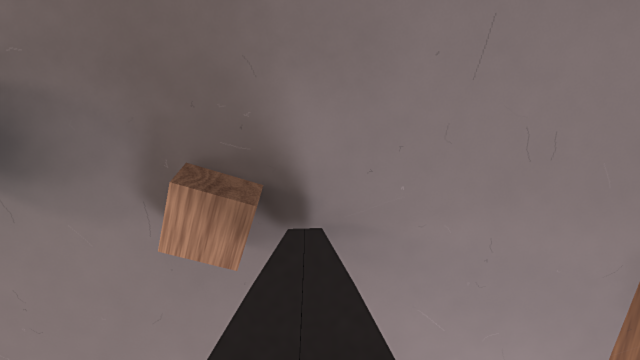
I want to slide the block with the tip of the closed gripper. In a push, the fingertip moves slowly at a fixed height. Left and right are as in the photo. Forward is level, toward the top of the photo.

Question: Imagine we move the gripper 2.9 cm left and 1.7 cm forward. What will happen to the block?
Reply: It slides, and turns counterclockwise by about 25° (seen from above).

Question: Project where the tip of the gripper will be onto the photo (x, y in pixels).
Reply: [235, 207]

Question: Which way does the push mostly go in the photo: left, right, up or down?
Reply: left

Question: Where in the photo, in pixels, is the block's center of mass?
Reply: [211, 217]

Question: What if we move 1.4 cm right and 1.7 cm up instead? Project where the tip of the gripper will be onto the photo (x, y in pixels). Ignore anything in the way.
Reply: [341, 265]
